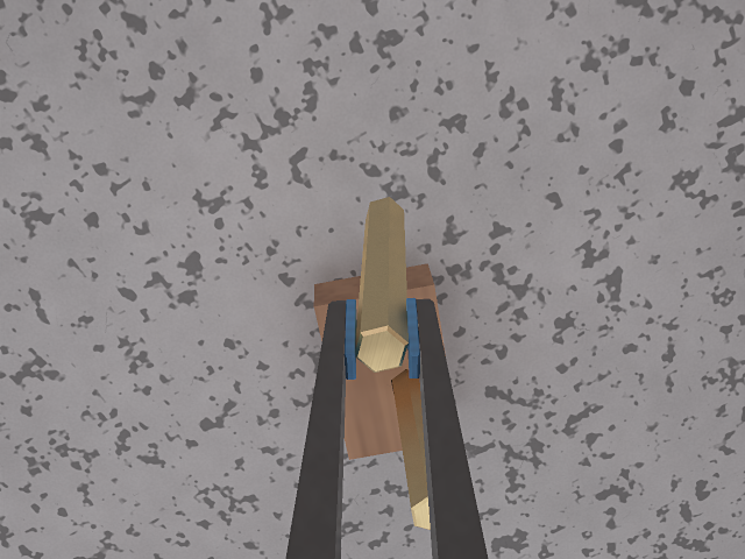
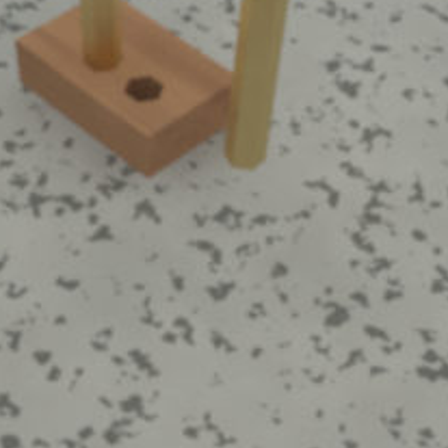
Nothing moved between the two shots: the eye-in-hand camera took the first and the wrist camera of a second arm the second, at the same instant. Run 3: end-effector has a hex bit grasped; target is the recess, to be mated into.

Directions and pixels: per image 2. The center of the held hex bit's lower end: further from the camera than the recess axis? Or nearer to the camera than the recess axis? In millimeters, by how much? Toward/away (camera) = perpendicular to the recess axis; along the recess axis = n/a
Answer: Nearer, 25.2 mm
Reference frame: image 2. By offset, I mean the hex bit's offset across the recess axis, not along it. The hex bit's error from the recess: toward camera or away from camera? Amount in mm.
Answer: Toward camera, 25.2 mm.
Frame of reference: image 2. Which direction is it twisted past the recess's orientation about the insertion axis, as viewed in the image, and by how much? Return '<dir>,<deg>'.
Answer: clockwise,23.4
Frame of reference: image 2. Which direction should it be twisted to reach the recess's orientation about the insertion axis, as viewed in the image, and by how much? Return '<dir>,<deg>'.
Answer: counterclockwise,23.4
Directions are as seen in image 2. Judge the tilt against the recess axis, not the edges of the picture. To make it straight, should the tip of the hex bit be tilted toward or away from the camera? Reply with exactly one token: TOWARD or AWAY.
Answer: AWAY
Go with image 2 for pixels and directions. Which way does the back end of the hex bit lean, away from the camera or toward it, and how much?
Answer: Away from the camera, 4.4 degrees.
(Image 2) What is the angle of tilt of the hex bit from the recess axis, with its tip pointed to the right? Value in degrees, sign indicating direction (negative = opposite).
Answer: -2.4
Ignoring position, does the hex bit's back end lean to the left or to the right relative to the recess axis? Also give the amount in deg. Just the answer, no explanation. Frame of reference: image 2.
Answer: Right, 2.4°
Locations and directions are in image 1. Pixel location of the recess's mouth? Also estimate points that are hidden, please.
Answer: (399, 337)
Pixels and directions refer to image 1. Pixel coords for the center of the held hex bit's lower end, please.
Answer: (384, 214)
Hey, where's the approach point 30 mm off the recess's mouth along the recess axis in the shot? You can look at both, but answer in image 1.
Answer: (411, 401)
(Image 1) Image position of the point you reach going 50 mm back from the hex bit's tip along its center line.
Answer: (382, 316)
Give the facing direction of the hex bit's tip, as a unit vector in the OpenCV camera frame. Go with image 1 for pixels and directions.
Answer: [0.03, -0.44, 0.90]
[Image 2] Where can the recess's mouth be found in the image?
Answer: (144, 88)
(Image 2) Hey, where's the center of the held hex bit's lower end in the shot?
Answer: (244, 159)
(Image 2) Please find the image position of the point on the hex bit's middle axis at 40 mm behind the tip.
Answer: (263, 7)
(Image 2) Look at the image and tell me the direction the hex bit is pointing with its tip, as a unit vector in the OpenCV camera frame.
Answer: [-0.09, 0.71, 0.70]
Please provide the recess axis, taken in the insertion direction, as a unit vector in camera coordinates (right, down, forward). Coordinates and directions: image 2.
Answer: [-0.05, 0.65, 0.76]
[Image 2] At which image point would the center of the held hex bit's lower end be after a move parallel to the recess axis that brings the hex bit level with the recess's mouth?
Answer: (243, 166)
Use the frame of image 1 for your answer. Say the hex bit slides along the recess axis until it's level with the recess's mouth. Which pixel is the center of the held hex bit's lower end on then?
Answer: (384, 210)
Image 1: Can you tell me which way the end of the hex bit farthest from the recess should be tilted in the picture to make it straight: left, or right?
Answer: Right
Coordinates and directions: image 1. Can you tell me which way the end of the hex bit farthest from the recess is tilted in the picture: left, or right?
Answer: Left
